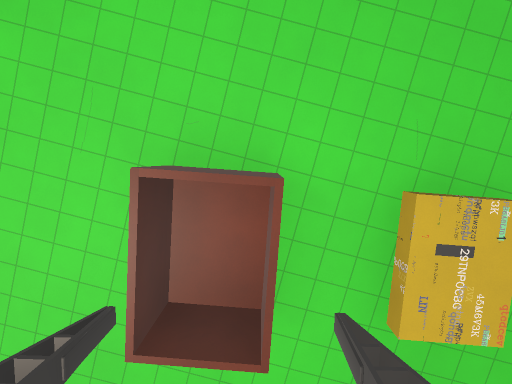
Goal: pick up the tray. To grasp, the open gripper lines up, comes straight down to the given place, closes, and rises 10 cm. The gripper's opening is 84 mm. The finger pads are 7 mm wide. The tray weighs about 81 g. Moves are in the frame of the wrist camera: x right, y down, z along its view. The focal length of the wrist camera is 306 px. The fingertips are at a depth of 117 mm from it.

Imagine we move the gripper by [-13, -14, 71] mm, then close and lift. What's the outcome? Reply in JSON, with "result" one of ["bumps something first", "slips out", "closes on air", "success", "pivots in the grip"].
{"result": "success"}

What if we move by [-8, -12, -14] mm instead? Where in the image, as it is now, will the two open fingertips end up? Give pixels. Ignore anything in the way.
[72, 297] and [319, 304]

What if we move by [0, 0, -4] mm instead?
[110, 319] and [336, 326]

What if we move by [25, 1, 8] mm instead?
[185, 309] and [390, 315]

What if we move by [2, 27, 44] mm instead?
[157, 333] and [315, 338]

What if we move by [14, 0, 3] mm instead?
[154, 312] and [367, 318]

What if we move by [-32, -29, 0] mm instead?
[32, 240] and [249, 245]

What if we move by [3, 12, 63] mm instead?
[170, 292] and [312, 296]
